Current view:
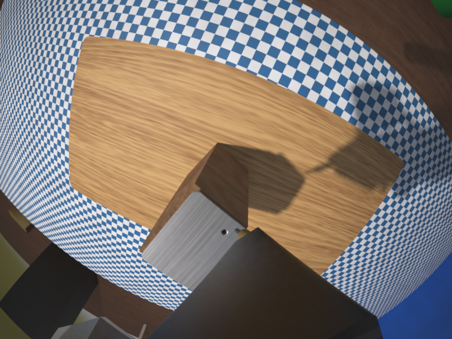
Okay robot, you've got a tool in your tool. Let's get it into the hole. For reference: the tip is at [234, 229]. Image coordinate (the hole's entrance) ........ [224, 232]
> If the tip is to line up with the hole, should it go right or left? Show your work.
Tip at [234, 229], hole at [224, 232]
Gap along the axis ≈ 5.8 mm
Pushed straight in, it lands at [232, 226]
Its miss has a component of 8.0 px right
Scale that way ≈ 1.46 px/mm
Offset = 8.0 / 1.46 = 5.5 mm
Answer: left
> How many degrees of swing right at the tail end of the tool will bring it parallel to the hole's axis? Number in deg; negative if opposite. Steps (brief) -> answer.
Tip at [234, 229]
10 mm back along its center line: [240, 232]
If it were straight, that would be at [239, 234]
The difference has a component of 1.0 px right
At about 1.62 px/mm, that's 1.0 / 1.62 = 0.6 mm
Its tail end leans asin(0.6 / 10) = 3° that way, so its tip points left
Answer: -3
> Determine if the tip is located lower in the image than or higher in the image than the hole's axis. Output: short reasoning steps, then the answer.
Tip at [234, 229], hole at [224, 232]
Gap along the axis ≈ 5.8 mm
Pushed straight in, it lands at [232, 226]
Its miss has a component of 5.4 px up in the image
Scale that way ≈ 1.4 px/mm
Offset = 5.4 / 1.4 = 3.9 mm
Answer: higher
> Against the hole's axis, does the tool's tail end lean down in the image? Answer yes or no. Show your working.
Tip at [234, 229]
10 mm back along its center line: [240, 232]
If it were straight, that would be at [239, 234]
The difference has a component of 1.4 px up in the image
At about 1.56 px/mm, that's 1.4 / 1.56 = 0.9 mm
Its tail end leans asin(0.9 / 10) = 5° that way, so its tip points down in the image
Answer: no
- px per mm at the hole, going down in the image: 1.4
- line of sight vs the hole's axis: 24°
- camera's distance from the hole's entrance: 13.1 cm
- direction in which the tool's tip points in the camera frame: [-0.29, 0.06, 0.96]
